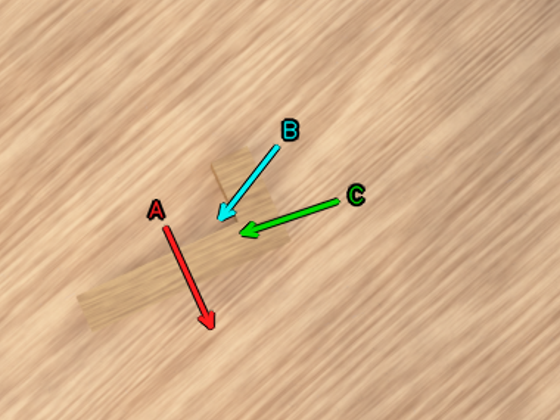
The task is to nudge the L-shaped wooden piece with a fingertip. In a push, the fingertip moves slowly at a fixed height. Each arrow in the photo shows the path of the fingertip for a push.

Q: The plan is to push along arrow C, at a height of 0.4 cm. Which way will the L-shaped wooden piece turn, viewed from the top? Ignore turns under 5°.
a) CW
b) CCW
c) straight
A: c
